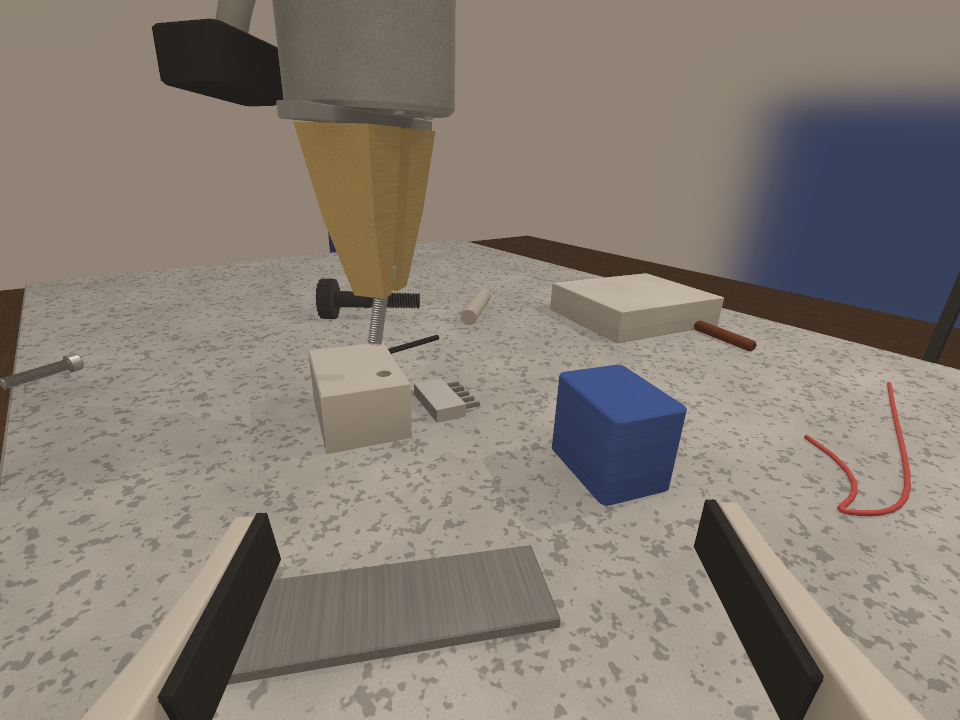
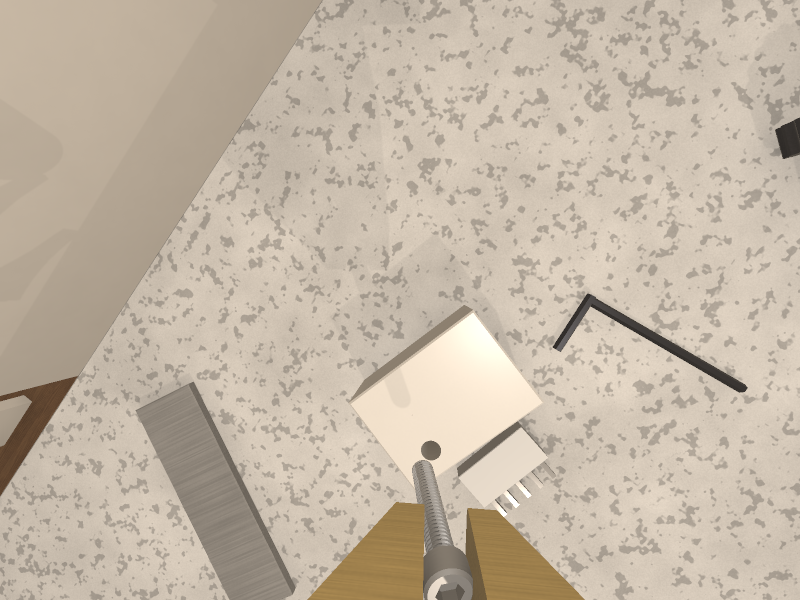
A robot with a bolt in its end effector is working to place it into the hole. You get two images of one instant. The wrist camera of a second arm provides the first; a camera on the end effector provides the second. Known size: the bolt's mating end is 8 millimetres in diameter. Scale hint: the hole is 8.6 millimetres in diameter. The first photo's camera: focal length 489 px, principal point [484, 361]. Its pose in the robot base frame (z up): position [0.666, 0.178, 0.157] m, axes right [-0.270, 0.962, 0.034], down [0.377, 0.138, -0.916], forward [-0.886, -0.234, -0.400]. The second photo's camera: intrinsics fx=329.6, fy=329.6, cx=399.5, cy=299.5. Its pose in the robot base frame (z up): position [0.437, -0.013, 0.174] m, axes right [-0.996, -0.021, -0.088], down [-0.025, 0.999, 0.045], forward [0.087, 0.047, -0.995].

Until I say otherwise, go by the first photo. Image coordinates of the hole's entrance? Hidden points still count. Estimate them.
[383, 373]
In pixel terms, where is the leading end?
[374, 343]
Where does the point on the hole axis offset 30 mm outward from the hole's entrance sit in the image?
[381, 324]
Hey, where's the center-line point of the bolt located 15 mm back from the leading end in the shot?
[378, 317]
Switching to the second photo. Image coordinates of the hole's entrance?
[431, 450]
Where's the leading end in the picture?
[422, 469]
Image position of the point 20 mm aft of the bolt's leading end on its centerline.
[431, 512]
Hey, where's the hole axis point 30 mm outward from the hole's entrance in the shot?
[431, 495]
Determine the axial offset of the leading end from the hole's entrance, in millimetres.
20
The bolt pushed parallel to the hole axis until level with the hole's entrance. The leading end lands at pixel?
[423, 443]
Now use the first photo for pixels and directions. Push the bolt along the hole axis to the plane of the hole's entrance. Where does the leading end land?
[376, 375]
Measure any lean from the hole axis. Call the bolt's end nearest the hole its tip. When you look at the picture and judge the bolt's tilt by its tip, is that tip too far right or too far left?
The tip is too far left.
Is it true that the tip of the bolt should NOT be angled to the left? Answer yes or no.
yes
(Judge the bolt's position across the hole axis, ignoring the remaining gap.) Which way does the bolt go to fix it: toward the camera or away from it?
Away from the camera, 2 mm.
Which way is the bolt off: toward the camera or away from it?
Toward the camera, 2 mm.
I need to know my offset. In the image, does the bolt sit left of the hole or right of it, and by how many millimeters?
Left of it, 4 mm
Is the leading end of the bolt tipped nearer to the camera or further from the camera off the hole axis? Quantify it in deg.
6 degrees nearer
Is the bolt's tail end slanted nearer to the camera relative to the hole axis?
no
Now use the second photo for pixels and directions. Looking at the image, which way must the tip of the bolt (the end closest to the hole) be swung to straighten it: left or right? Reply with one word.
right
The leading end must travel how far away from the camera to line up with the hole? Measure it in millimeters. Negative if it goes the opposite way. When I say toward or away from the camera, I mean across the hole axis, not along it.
3
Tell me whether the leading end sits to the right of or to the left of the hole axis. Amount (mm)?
3 mm left
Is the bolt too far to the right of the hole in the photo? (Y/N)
N
